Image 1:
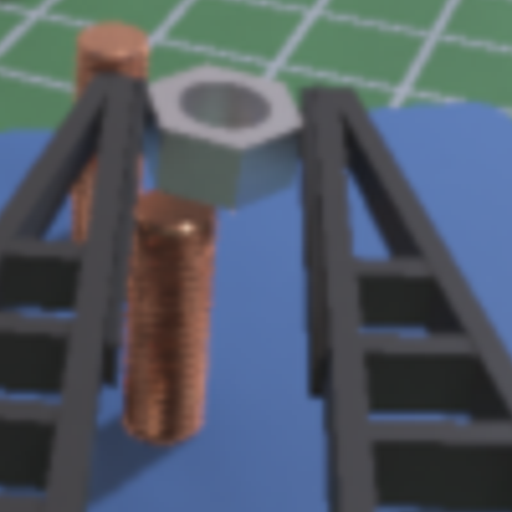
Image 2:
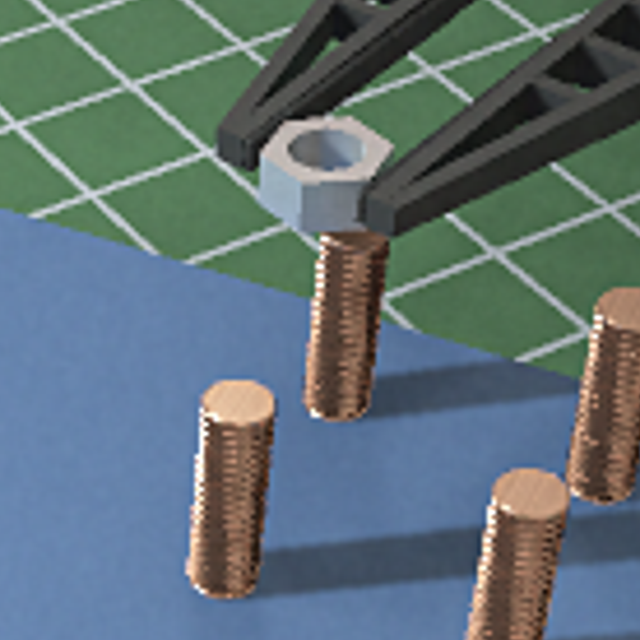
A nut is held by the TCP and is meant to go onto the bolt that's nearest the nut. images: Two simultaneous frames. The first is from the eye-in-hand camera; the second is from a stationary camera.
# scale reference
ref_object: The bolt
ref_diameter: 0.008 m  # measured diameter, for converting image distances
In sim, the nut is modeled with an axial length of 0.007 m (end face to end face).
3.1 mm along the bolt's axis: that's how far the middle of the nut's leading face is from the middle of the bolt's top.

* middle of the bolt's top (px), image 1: (175, 206)
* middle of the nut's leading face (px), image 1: (215, 168)
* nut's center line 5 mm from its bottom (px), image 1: (222, 122)
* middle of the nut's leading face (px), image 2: (323, 201)
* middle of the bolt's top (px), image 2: (356, 228)
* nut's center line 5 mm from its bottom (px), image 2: (326, 163)
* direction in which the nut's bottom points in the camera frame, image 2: [0.05, 0.76, 0.65]
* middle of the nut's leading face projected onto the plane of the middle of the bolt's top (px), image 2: (321, 224)
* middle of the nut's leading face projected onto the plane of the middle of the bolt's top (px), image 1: (213, 197)

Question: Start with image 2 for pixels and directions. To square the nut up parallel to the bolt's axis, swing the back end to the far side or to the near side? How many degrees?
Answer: near side, 2 degrees

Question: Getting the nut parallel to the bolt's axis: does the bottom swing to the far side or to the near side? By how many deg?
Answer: far side, 2 degrees

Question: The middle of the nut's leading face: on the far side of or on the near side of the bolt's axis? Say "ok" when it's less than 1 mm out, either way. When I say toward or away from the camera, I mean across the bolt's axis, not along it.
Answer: ok

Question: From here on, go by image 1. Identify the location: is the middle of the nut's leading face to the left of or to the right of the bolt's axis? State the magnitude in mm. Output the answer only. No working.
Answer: right, 3.4 mm
